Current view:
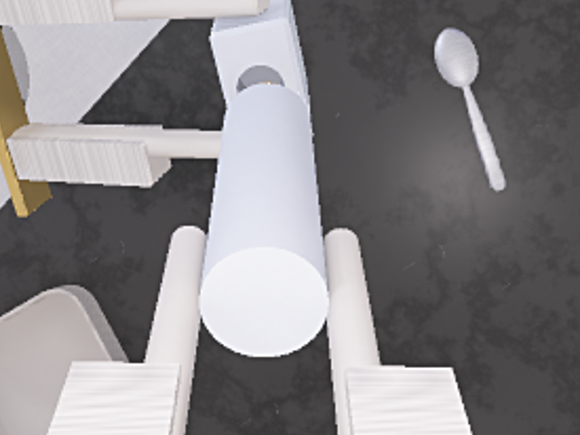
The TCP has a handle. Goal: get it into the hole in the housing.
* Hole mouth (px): (260, 88)
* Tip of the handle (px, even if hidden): (267, 103)
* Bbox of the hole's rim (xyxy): [236, 65, 284, 111]
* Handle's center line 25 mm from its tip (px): (267, 131)
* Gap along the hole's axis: 12 mm
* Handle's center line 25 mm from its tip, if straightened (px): (267, 131)
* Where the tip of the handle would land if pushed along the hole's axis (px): (267, 92)
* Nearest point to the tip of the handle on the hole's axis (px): (260, 99)
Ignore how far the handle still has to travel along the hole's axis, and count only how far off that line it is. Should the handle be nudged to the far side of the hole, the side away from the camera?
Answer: No
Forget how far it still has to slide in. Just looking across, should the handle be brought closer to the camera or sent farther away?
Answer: closer
